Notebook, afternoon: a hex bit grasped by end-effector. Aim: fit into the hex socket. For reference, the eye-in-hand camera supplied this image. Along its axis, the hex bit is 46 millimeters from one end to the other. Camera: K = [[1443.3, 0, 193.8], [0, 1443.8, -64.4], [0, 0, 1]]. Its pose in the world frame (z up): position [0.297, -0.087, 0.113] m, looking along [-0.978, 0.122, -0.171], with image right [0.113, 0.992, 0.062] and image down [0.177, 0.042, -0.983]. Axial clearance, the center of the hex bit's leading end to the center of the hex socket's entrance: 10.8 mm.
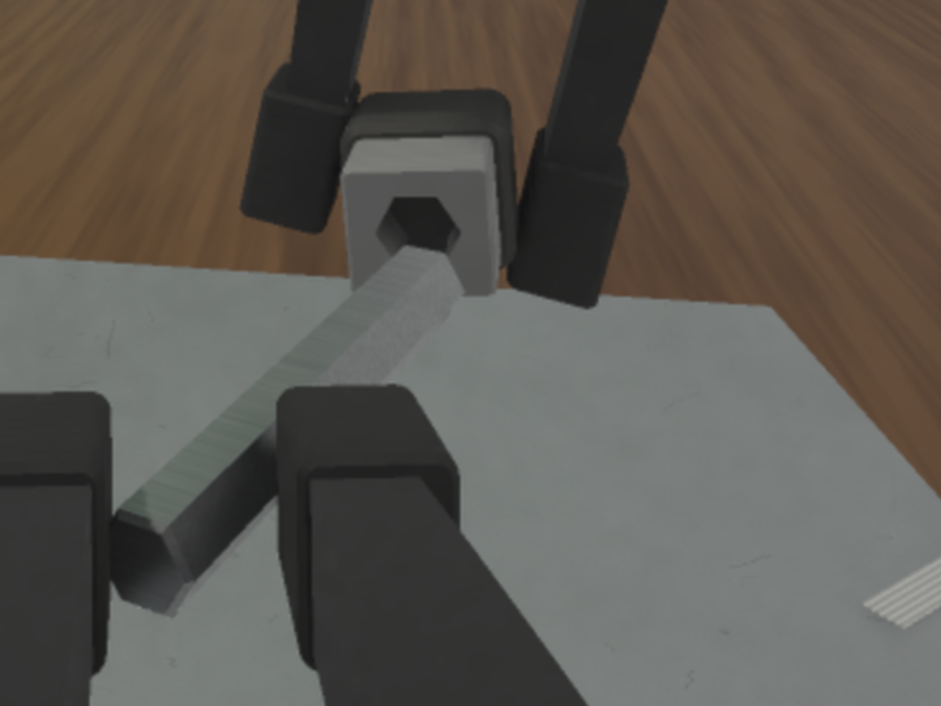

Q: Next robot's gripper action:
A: Swing the hex bit's tail end 16.4° right and 5.9° closer to the camera, pivoting on its tip. Twist it 5.2° counterclockwise, as seen from its tail end. Move the hex bit 1.8 mm left. Then slide it straight in.
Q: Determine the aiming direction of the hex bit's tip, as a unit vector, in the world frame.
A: [-0.79, 0.60, 0.06]
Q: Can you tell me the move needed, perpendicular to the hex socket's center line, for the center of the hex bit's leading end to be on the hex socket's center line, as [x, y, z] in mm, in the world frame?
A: [-0.6, -1.6, 0.2]
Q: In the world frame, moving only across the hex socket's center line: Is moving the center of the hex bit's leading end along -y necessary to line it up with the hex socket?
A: Yes
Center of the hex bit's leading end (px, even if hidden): (426, 281)
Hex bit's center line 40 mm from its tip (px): (193, 514)
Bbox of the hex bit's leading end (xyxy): [395, 249, 459, 313]
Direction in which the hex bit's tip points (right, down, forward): [0.51, -0.18, 0.84]
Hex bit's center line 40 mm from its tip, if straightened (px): (373, 529)
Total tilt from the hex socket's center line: 17.4°
